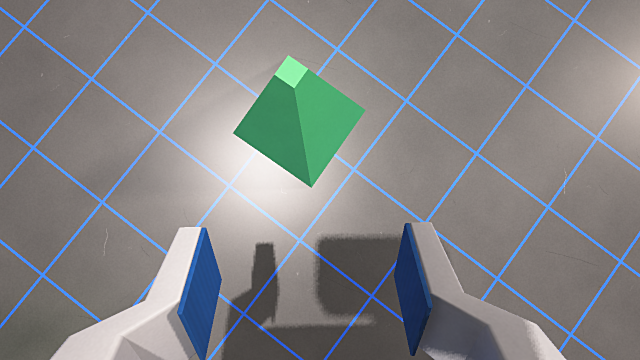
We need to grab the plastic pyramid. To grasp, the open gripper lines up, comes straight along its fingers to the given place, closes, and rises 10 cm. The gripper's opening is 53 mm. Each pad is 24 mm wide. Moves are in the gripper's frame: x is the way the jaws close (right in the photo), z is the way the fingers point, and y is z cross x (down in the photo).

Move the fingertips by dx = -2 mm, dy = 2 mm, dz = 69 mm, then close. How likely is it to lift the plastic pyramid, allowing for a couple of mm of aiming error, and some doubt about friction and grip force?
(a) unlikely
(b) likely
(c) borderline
c

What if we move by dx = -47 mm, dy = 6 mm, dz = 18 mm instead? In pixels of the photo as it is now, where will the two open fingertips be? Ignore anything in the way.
[87, 225] and [246, 222]

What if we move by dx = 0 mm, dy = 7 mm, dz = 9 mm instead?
[224, 245] and [390, 241]

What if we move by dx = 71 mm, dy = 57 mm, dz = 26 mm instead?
[410, 284] and [528, 281]

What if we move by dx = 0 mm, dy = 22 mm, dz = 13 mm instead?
[233, 264] and [383, 260]
